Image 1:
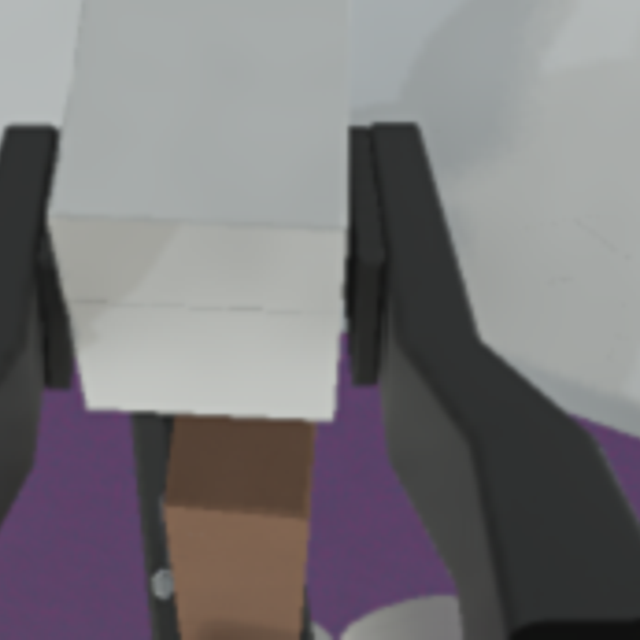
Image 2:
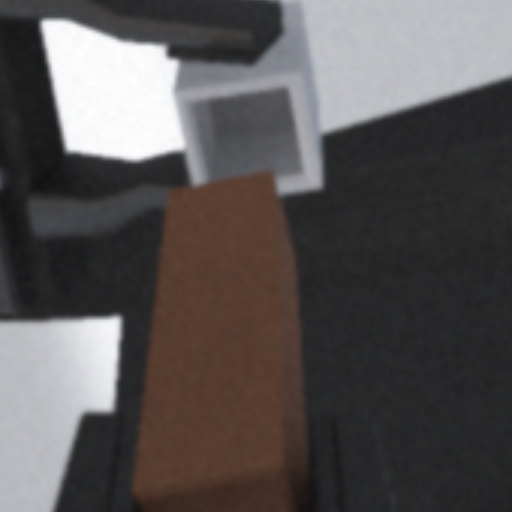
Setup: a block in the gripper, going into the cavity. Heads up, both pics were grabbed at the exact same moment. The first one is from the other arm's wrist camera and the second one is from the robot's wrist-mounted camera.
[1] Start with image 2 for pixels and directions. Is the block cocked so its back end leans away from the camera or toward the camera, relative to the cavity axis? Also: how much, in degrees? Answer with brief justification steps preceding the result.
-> Tip at [232, 223]
50 mm back along its center line: [228, 410]
If it were straight, that would be at [216, 409]
The difference has a component of 0.5 px away from the camera
At about 6.06 px/mm, that's 0.5 / 6.06 = 0.1 mm
Its back end leans asin(0.1 / 50) = 0° that way
Final answer: 0°

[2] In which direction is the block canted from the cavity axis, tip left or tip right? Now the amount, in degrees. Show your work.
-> Tip at [232, 223]
50 mm back along its center line: [228, 410]
If it were straight, that would be at [216, 409]
The difference has a component of 11.6 px right
At about 7.49 px/mm, that's 11.6 / 7.49 = 1.5 mm
Its back end leans asin(1.5 / 50) = 2° that way, so its tip points left
Final answer: Left, 2°

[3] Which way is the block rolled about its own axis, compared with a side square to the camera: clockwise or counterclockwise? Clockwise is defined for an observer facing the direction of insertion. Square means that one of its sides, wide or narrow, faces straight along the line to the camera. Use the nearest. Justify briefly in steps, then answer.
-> Across its tip, its midline runs from [185, 232] to [280, 213]
Square to the camera, that would run from [184, 222] to [281, 224]
So it's rolled about 14° counterclockwise
Final answer: Counterclockwise

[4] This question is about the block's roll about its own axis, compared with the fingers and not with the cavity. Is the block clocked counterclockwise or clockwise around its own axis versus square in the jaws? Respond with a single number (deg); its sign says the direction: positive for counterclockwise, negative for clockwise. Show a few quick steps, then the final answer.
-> Across its tip, its midline runs from [185, 232] to [280, 213]
Square in the fingers, that would run from [184, 222] to [281, 224]
So it's rolled about 14° counterclockwise
Final answer: 14

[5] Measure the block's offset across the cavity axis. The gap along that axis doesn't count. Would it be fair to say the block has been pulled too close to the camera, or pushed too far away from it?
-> pulled

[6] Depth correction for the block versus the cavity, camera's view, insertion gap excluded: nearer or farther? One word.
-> farther
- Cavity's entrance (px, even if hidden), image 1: [219, 296]
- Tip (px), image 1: [243, 435]
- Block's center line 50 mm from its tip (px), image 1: [245, 555]
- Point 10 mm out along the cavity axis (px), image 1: [221, 336]
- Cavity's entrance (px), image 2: [248, 140]
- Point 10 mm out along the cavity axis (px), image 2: [246, 164]
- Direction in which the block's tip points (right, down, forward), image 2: [-0.04, -0.43, 0.90]
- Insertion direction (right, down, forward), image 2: [0.00, -0.42, 0.91]
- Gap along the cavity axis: 36.1 mm
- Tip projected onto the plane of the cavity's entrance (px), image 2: [240, 131]
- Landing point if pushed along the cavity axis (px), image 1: [239, 306]

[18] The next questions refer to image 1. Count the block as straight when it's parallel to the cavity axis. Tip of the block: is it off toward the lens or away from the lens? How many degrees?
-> Toward the lens, 2°
